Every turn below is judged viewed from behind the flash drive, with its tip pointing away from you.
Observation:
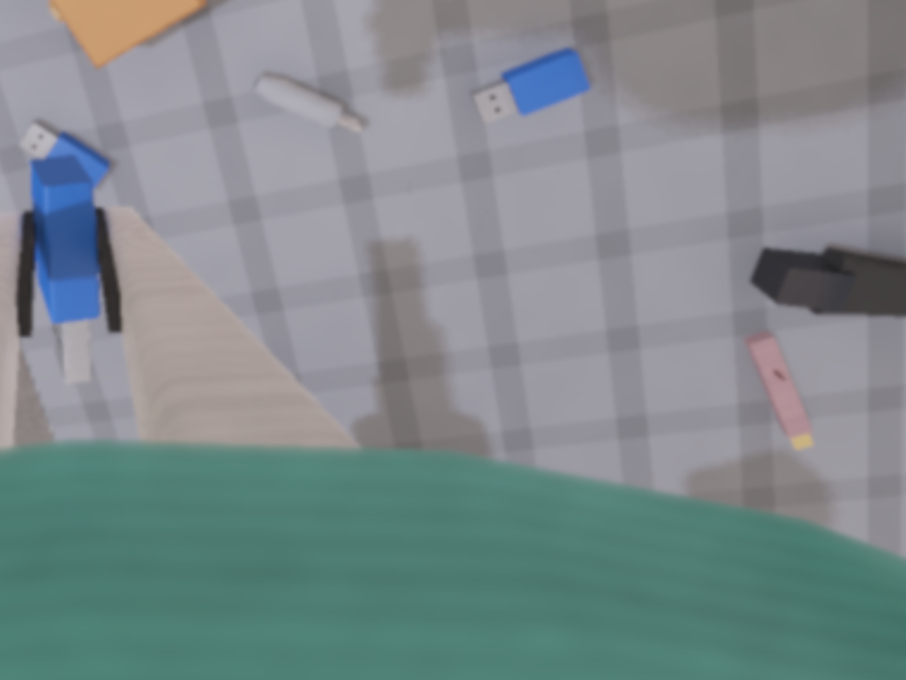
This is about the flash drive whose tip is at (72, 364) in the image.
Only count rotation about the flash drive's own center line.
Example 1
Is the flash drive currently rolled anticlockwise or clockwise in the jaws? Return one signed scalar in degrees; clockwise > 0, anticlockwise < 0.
-9
